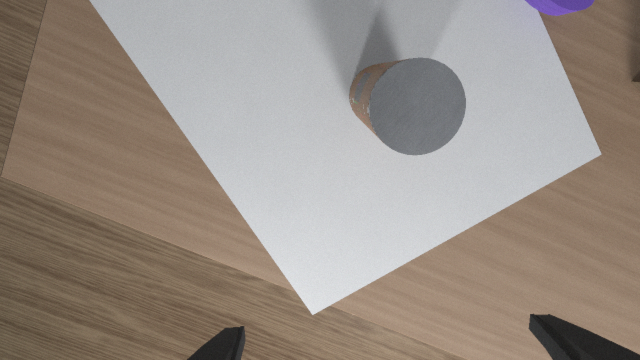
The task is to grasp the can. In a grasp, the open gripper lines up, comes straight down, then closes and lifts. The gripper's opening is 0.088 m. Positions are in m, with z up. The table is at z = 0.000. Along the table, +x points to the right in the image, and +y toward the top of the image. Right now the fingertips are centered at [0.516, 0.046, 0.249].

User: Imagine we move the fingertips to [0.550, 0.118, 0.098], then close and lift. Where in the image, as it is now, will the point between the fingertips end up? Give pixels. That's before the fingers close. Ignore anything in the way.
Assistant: [402, 79]

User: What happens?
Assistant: It's held firmly, and lifts cleanly.

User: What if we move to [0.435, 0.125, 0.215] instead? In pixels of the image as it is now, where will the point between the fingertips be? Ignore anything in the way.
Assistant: [139, 63]

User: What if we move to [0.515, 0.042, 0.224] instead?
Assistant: [372, 296]
